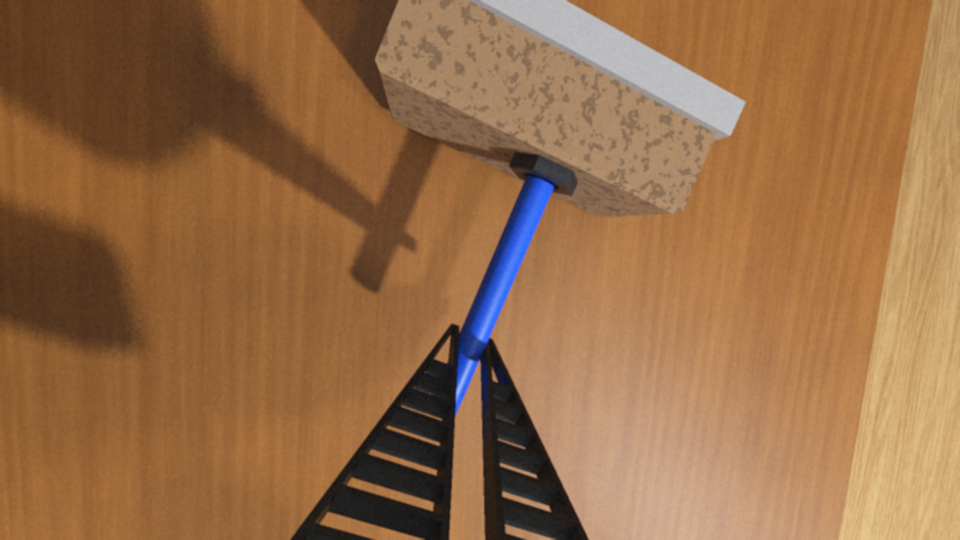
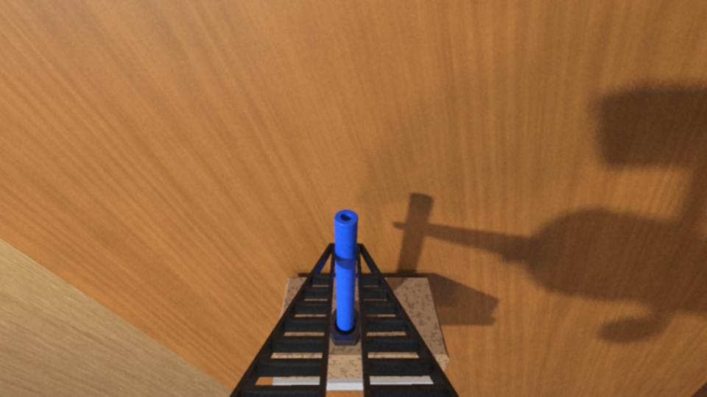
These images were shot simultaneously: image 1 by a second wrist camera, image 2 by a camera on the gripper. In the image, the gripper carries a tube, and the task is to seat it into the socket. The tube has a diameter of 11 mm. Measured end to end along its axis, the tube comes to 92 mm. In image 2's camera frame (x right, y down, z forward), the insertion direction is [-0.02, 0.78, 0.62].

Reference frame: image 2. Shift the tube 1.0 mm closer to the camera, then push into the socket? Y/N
Yes. It's already straight, so go ahead.
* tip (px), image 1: (539, 182)
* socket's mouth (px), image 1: (540, 181)
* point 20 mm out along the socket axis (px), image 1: (519, 231)
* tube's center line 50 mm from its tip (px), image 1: (486, 306)
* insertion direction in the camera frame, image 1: [0.39, -0.92, -0.04]
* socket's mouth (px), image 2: (345, 323)
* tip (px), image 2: (345, 322)
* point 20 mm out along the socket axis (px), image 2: (345, 306)
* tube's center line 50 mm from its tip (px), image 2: (345, 274)
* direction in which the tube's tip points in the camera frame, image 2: [-0.02, 0.78, 0.62]
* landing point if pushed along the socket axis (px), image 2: (345, 322)
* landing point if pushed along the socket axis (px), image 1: (540, 182)
